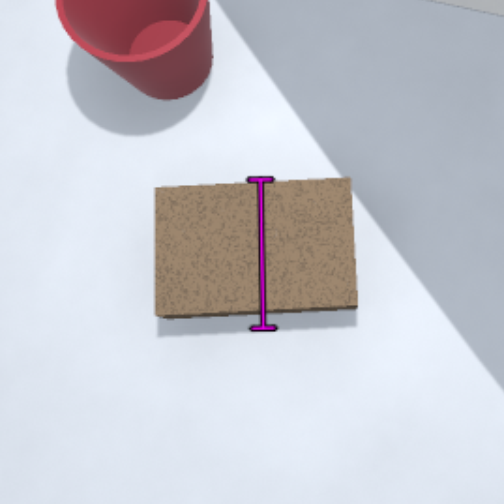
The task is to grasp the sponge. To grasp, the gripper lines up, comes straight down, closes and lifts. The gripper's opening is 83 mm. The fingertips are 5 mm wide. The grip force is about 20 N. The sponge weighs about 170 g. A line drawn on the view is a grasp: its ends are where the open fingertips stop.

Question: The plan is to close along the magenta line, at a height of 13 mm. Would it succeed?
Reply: Yes
